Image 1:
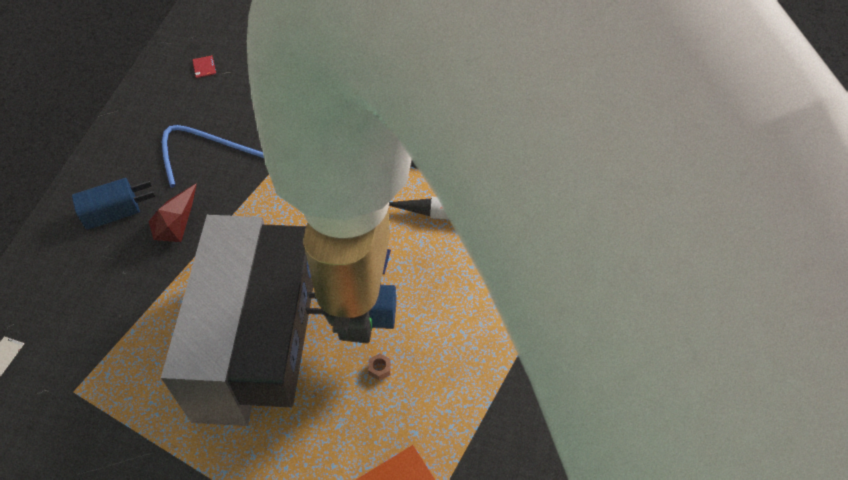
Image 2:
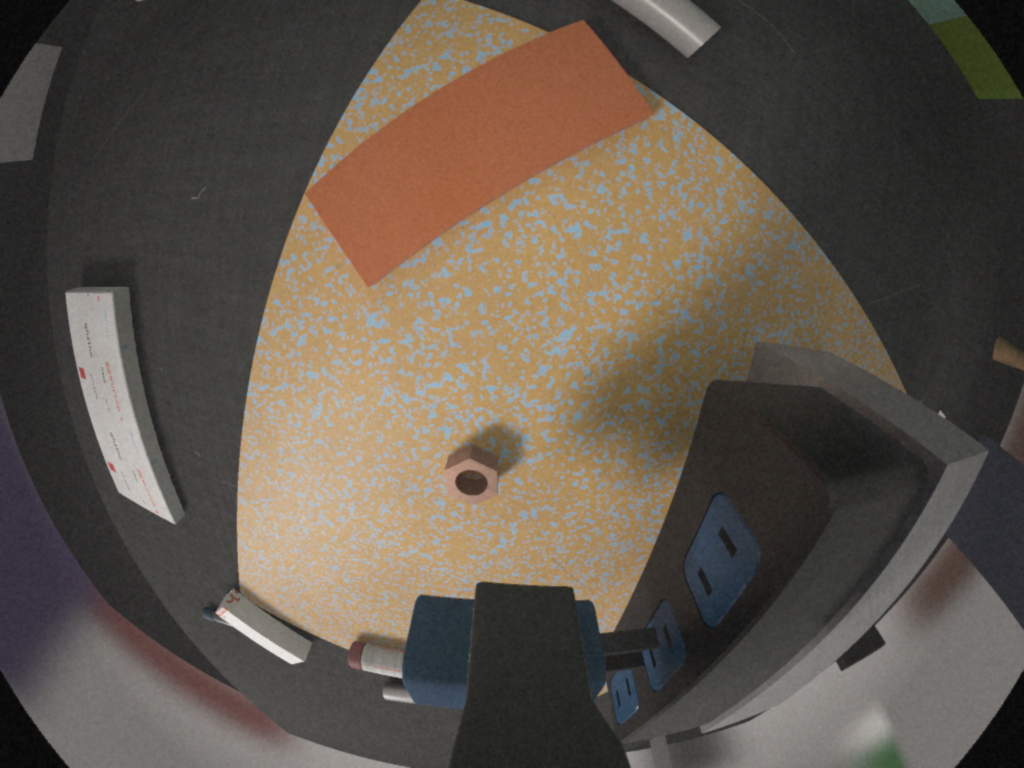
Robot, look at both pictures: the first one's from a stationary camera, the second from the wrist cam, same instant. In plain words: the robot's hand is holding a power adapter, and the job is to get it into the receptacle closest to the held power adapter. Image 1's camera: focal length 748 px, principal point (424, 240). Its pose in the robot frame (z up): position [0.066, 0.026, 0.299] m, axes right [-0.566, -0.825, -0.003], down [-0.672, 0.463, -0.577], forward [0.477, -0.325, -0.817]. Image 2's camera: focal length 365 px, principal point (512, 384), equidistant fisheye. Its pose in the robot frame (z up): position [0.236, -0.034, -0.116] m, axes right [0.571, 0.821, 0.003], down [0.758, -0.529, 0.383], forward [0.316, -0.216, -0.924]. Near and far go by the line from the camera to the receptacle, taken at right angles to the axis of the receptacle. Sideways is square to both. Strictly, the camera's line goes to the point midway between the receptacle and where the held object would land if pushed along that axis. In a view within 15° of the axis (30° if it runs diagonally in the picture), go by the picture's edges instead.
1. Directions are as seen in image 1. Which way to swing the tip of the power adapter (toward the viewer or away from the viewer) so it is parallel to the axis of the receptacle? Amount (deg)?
0°
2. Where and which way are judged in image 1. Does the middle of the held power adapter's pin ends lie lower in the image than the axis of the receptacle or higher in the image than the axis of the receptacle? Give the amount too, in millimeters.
lower, 0.2 mm
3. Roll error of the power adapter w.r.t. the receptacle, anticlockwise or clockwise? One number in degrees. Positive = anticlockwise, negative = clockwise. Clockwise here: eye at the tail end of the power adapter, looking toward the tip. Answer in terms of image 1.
0
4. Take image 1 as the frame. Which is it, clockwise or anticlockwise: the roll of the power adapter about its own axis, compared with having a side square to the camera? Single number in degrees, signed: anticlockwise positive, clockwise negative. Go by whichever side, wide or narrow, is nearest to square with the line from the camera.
-30
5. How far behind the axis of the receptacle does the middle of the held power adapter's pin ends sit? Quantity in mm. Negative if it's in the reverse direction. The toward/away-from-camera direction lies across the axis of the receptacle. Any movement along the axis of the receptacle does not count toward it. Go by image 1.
+0.3
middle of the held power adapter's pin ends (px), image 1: (307, 302)
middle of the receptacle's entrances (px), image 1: (303, 302)
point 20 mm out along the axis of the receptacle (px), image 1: (331, 303)
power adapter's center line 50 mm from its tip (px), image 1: (377, 306)
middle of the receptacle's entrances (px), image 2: (659, 647)
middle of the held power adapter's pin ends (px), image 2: (649, 648)
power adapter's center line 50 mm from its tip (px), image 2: (461, 655)
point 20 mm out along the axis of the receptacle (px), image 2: (589, 656)
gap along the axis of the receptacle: 3.0 mm
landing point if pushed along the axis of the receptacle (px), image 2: (659, 646)
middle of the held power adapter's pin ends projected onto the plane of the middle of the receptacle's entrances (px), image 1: (303, 302)
